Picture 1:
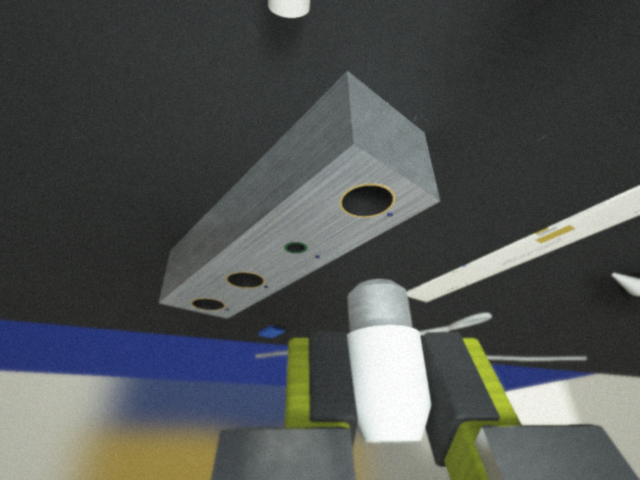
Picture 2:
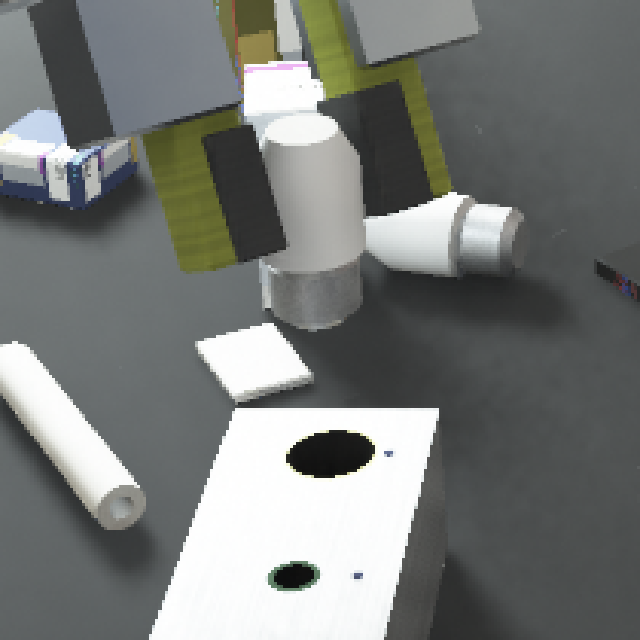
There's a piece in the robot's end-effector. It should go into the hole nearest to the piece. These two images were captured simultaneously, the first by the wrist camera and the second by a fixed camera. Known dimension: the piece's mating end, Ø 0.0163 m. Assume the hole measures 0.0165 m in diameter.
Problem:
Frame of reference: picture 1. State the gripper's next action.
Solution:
It's lined up and straight, so slide it straight in.
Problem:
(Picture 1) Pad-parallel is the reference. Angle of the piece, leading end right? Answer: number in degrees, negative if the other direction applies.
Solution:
0
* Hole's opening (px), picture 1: (367,201)
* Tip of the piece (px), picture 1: (376,287)
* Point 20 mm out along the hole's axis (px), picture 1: (372,256)
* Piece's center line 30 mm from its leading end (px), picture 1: (388,404)
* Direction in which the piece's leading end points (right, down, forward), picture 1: [-0.02, -0.86, 0.52]
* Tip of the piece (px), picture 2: (317,314)
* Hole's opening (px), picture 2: (330,454)
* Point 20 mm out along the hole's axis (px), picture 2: (322,362)
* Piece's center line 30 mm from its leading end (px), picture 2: (305,167)
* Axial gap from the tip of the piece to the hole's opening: 30.1 mm
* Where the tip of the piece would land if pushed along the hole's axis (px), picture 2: (330,453)
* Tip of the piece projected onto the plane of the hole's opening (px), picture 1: (367,201)
